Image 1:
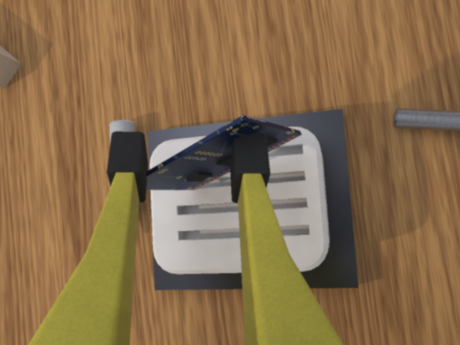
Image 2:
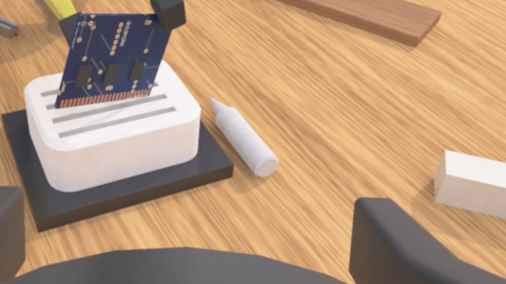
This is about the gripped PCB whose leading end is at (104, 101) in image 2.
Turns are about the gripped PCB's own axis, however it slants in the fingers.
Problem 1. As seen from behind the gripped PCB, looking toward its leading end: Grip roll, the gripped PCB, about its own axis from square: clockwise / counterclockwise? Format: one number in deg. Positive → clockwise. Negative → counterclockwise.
-23

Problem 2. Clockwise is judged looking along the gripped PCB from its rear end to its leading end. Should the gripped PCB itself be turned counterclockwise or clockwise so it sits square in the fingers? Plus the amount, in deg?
23° clockwise

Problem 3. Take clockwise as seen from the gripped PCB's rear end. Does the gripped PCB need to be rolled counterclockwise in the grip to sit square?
No
